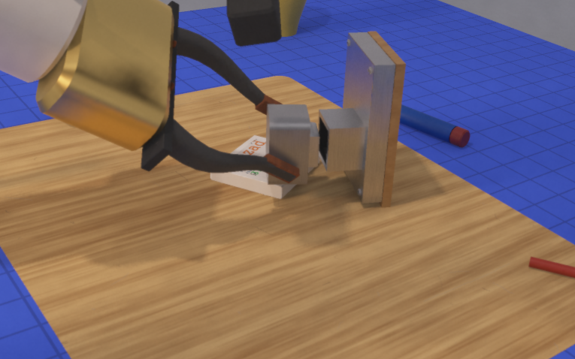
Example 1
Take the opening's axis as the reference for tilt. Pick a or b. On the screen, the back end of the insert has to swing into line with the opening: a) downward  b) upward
a
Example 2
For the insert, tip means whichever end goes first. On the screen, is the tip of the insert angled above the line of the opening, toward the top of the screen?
No
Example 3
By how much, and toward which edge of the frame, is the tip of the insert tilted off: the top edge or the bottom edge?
3.1° toward the bottom edge
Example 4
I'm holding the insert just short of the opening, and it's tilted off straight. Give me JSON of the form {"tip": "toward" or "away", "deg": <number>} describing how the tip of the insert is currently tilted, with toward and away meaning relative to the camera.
{"tip": "toward", "deg": 5.7}
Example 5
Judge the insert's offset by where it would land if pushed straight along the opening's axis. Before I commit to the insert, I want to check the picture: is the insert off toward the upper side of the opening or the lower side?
It's off toward the lower side in the picture.
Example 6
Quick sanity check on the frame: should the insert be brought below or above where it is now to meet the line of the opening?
Above
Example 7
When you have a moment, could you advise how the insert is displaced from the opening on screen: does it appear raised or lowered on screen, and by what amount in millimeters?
Lowered, 2.6 mm
